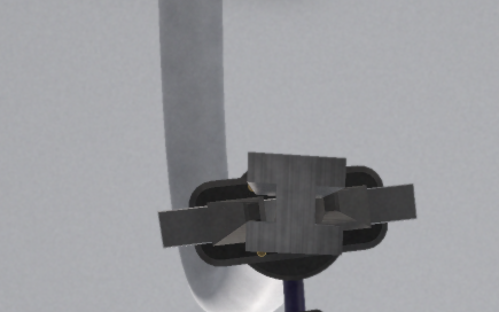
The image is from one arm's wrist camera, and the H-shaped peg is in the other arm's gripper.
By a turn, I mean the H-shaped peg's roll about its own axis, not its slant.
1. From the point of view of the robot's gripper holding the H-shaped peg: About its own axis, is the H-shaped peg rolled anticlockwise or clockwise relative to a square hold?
anticlockwise
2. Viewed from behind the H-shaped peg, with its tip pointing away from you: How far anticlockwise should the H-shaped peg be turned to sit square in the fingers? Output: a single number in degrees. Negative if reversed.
-9
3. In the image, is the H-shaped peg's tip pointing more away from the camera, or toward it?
toward
